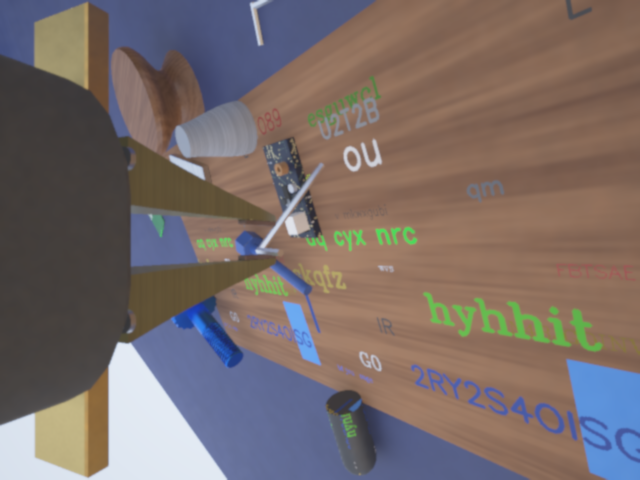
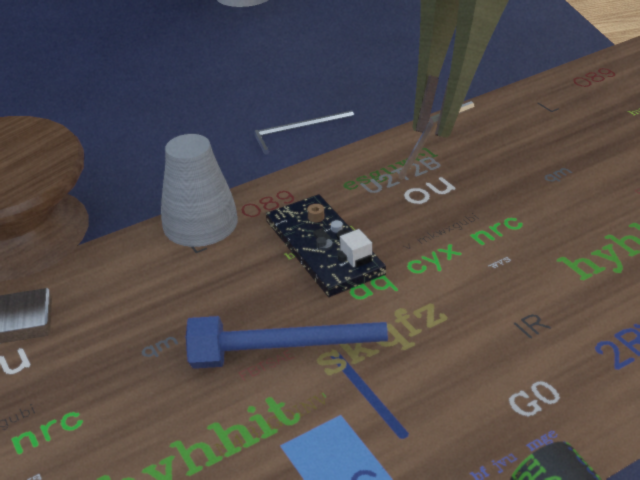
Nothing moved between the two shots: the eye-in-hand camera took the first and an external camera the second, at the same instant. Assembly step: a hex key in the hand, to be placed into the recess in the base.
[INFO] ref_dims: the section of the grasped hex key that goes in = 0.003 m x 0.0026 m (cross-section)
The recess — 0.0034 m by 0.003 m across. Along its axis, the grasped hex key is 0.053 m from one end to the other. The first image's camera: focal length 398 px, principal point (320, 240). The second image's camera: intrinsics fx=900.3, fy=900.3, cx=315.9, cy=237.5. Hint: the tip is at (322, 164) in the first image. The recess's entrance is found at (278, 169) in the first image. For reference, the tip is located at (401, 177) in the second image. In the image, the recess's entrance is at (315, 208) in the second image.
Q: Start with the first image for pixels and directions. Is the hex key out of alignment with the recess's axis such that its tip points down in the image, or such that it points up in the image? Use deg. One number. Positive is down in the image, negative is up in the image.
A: -31

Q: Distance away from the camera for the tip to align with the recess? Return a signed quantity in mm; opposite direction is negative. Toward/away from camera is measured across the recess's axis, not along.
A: 42

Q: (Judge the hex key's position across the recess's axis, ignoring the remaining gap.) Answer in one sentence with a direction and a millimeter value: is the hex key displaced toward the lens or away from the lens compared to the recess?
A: It is displaced 42 mm toward the lens.

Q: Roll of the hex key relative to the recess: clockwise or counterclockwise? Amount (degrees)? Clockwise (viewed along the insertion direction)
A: Unclear from this view: somewhere between 18 deg clockwise and 24 deg counterclockwise. I'd look again from closer, or from another side.

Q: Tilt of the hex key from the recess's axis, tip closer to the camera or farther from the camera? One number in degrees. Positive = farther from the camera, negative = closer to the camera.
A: -4

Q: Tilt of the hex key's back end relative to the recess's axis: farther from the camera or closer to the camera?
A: farther
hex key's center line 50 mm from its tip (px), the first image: (262, 248)
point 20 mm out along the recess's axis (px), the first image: (247, 179)
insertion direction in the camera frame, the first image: [0.75, -0.36, 0.55]
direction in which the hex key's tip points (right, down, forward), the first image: [0.52, -0.79, 0.33]
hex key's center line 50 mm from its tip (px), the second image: (433, 121)
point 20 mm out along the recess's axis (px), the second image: (313, 170)
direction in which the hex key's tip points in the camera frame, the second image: [-0.17, 0.38, 0.91]
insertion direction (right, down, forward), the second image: [0.05, 0.78, 0.63]
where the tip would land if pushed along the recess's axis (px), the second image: (401, 180)
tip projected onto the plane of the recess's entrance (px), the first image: (325, 163)

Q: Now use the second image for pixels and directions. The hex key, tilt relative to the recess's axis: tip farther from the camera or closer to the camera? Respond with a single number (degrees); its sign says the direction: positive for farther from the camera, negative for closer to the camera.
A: 28

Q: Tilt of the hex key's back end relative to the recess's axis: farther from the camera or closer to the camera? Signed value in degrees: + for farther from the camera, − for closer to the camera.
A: -28
